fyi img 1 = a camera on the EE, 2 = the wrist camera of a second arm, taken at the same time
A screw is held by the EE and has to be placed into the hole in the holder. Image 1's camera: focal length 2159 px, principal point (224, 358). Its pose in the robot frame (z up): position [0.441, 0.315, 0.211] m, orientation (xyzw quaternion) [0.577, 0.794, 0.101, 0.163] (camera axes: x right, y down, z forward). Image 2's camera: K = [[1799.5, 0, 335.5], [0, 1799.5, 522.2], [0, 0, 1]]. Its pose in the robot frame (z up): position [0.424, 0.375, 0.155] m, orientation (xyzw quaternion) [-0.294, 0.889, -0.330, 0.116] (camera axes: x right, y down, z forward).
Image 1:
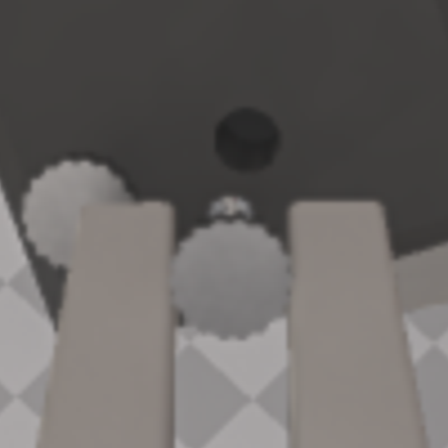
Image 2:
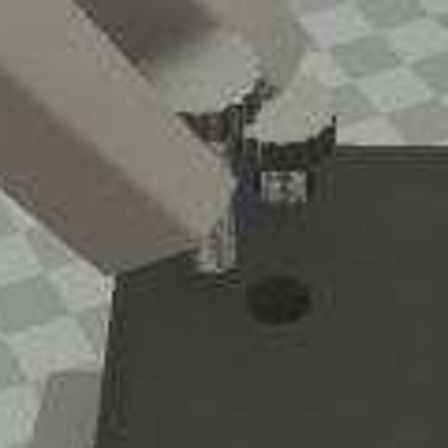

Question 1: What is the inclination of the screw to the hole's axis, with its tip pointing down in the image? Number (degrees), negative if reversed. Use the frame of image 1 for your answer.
2

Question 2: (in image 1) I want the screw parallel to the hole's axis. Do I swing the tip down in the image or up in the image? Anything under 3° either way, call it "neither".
neither

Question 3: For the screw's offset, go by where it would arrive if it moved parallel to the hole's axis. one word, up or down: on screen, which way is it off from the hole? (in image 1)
down

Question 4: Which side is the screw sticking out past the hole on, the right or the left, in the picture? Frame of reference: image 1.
left
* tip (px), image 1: (231, 218)
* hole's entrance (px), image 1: (247, 140)
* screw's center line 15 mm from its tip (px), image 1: (231, 274)
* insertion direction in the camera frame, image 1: [0.07, -0.31, 0.95]
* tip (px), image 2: (213, 257)
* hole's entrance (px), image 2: (278, 299)
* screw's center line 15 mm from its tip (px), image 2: (200, 87)
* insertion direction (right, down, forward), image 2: [-0.01, 0.59, 0.81]
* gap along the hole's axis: 1.2 mm
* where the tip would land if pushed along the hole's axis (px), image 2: (213, 270)
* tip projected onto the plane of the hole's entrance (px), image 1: (232, 214)

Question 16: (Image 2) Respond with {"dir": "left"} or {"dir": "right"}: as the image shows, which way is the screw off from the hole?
{"dir": "left"}

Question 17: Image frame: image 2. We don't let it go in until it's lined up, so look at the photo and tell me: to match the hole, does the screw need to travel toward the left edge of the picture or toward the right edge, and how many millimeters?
Toward the right edge, 4.1 mm
